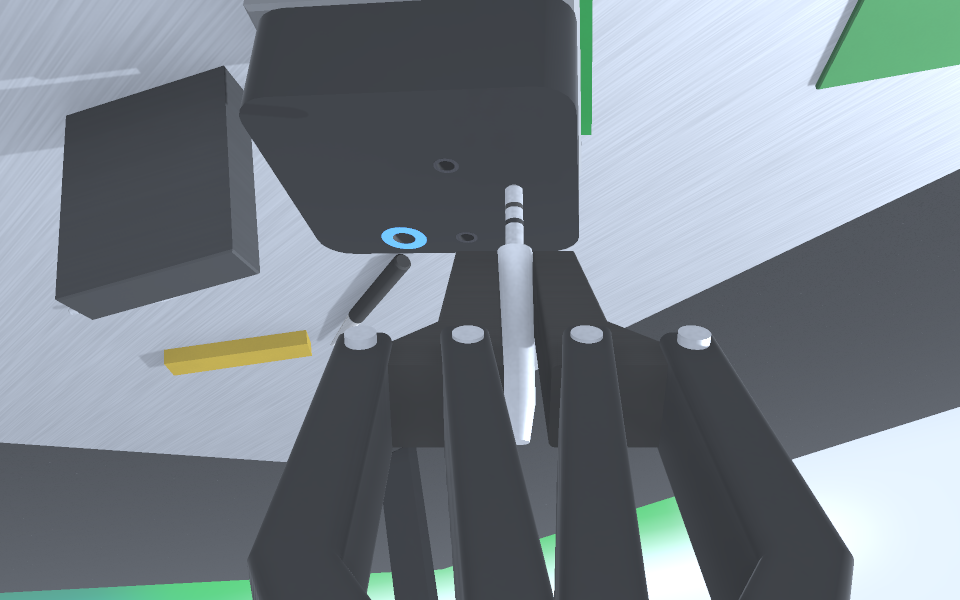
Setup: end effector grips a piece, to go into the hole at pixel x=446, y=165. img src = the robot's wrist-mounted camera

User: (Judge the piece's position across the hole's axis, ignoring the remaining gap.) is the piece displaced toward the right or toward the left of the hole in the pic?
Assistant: toward the right
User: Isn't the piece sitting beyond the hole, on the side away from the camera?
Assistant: No
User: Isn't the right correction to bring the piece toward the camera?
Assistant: No
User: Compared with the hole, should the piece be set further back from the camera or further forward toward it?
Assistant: Further back
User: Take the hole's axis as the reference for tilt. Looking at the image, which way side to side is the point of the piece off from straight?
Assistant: Left
